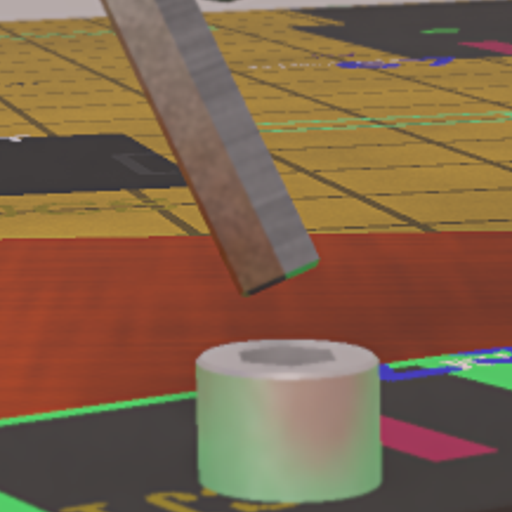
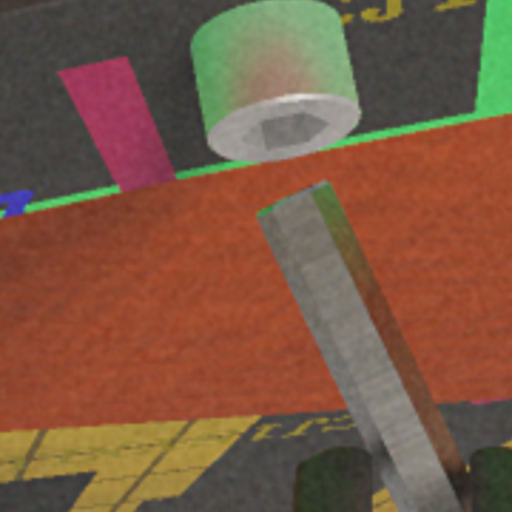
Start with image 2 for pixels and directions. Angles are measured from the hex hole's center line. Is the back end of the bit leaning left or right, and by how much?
Right, 14°
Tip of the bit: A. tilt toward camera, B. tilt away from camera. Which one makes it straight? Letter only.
B
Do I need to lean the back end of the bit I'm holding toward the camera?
Yes.
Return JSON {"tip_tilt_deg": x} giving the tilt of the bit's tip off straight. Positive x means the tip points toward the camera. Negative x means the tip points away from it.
{"tip_tilt_deg": 22}
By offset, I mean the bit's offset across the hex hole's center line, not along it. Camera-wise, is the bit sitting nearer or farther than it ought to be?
farther
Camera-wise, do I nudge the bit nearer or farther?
nearer
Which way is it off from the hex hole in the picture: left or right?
Left
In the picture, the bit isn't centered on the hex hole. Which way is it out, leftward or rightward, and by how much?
Leftward, 1 mm
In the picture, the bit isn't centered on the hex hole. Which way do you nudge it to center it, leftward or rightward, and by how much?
Rightward, 1 mm
